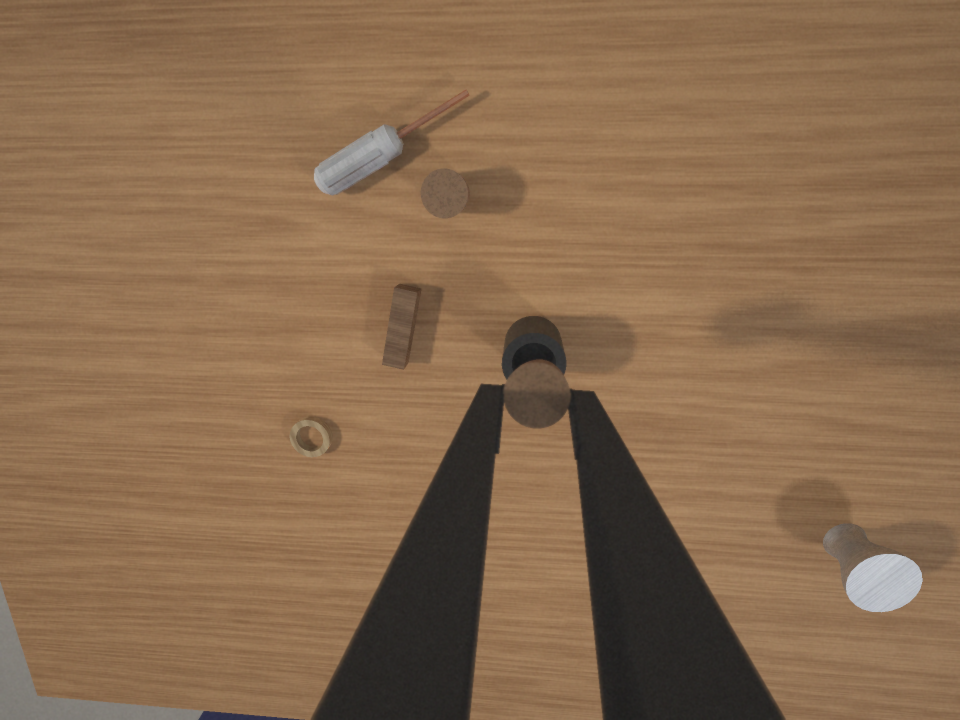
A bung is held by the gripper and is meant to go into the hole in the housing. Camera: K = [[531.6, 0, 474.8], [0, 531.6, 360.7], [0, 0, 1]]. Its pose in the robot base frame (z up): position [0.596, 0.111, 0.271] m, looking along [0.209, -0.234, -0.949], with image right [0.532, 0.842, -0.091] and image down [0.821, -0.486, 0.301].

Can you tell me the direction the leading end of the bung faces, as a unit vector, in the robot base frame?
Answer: [0.20, -0.05, -0.98]

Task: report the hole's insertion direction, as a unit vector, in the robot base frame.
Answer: [0.00, 0.00, -1.00]

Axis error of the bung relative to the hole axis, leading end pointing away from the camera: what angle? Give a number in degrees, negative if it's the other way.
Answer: 11

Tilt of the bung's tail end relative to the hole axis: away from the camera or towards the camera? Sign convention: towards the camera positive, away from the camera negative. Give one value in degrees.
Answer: 11

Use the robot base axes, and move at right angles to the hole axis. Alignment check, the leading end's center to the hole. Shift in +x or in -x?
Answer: +x

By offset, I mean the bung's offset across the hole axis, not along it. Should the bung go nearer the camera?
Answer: No

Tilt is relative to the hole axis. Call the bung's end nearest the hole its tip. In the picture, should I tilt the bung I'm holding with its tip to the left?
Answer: Yes

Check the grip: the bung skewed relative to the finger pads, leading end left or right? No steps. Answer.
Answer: right
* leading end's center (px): (539, 384)
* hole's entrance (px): (533, 364)
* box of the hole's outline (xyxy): [511, 342, 556, 384]
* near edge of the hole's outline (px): (532, 342)
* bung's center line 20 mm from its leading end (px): (537, 393)
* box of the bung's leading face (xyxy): [514, 359, 564, 408]
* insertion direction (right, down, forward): [0.09, -0.30, 0.95]
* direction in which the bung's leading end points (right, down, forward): [0.15, -0.11, 0.98]
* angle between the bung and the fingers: 18°
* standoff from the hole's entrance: 0.052 m
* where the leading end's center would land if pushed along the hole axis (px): (536, 345)
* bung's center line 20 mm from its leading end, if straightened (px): (540, 404)
